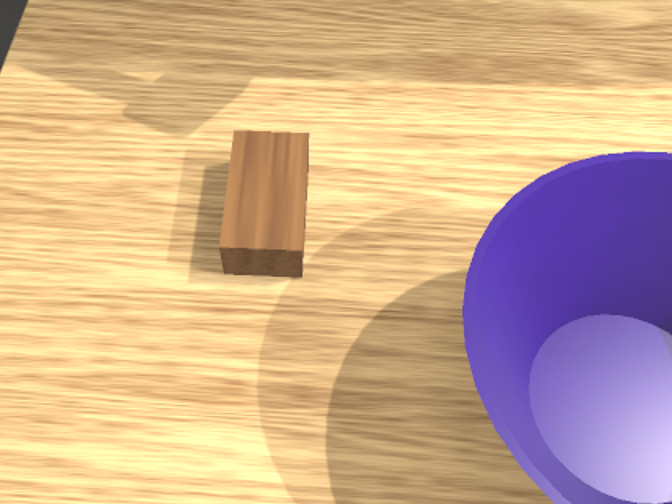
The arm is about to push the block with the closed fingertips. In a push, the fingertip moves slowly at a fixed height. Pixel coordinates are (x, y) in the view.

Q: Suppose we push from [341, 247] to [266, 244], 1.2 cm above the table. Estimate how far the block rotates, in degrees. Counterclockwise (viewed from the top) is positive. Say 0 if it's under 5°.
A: -35
